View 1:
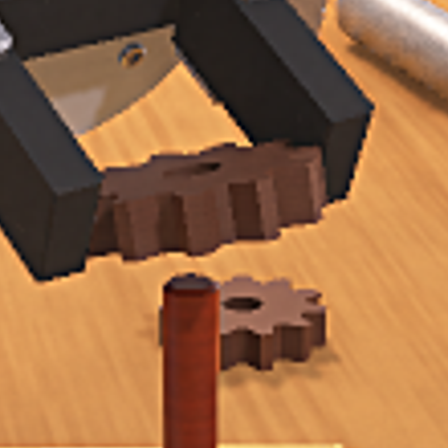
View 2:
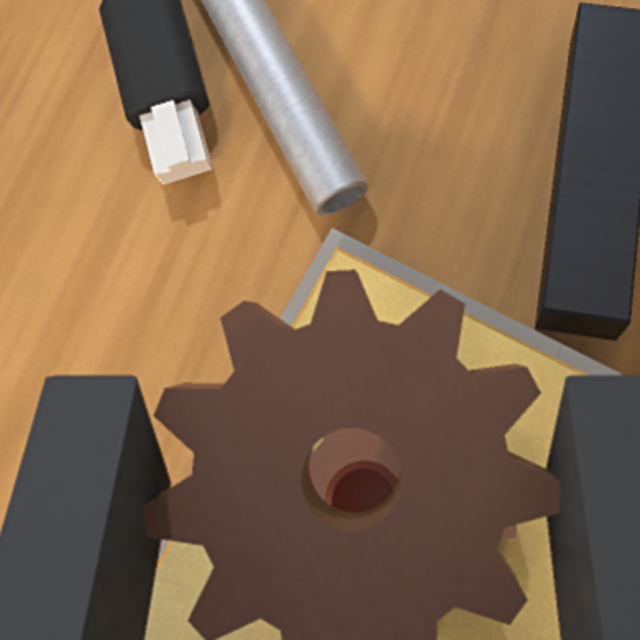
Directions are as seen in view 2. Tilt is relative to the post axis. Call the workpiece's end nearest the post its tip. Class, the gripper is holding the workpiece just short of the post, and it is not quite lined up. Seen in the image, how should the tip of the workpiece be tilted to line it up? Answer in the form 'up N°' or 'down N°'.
down 11°

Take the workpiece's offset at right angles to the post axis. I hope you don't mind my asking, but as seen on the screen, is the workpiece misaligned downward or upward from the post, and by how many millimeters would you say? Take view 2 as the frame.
Upward, 3.4 mm

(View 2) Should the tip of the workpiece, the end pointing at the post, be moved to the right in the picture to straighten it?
Yes

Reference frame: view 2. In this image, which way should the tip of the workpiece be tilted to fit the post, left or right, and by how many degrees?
Right, 4 degrees
